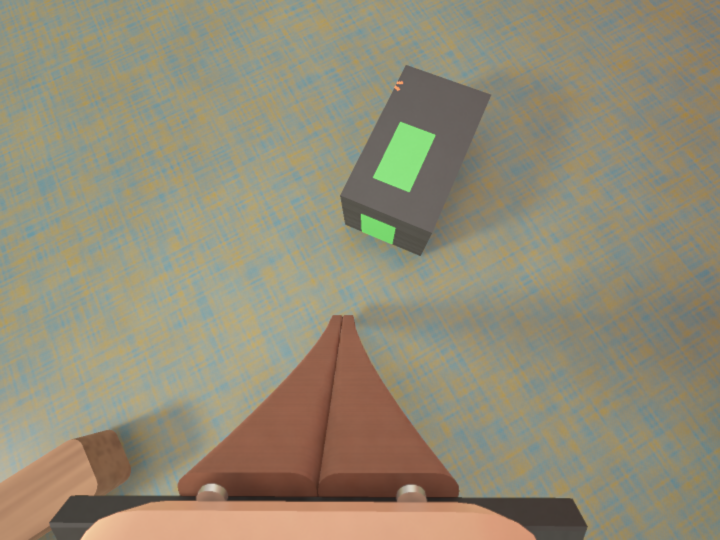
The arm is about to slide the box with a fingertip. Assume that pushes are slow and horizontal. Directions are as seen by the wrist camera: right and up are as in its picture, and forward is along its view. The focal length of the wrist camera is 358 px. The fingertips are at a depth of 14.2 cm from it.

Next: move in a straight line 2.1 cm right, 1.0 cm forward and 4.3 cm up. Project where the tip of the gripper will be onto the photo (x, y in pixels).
[393, 216]

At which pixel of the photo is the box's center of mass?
[413, 163]

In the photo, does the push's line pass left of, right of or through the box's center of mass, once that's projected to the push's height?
Through it

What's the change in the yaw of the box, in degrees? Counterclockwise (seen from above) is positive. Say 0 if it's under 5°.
0

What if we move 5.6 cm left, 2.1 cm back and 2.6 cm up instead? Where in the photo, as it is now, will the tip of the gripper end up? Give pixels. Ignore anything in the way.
[174, 253]

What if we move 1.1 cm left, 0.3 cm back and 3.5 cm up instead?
[313, 230]

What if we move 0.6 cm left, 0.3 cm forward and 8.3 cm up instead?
[328, 114]

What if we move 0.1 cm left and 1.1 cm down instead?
[341, 349]
